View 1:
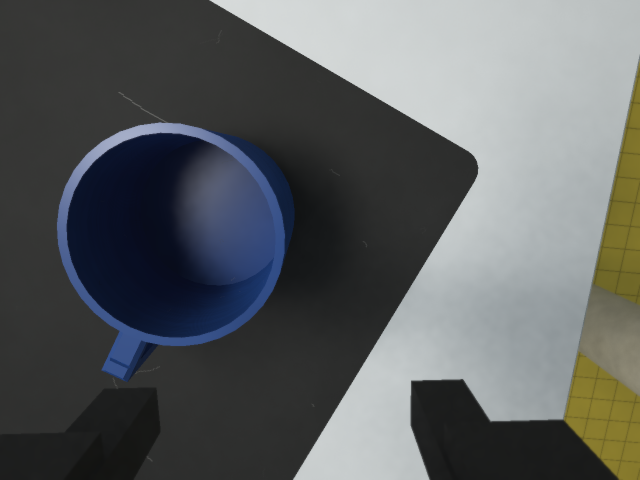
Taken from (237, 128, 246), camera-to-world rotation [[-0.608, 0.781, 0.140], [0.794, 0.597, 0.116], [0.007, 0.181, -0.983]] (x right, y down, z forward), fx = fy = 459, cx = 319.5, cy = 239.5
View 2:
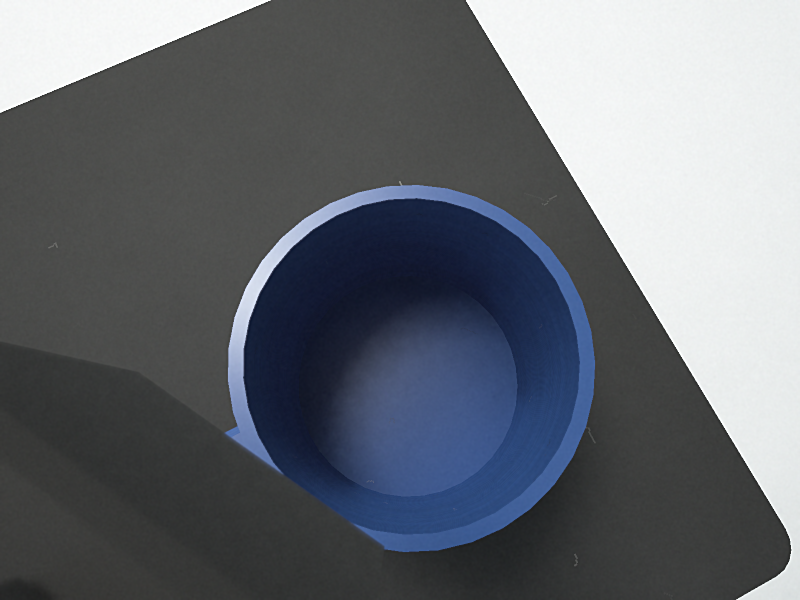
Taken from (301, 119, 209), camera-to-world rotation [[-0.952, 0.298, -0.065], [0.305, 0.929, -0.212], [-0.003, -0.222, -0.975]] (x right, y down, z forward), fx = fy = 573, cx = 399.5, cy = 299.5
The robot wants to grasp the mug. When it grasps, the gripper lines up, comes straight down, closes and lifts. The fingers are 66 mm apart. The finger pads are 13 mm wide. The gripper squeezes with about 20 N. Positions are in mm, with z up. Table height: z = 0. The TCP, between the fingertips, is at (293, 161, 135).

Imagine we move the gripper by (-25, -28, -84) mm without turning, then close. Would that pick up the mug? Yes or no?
Yes

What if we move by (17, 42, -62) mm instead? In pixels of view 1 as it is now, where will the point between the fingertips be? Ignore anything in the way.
(353, 411)

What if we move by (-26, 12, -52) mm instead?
(363, 297)

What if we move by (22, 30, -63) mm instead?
(320, 402)
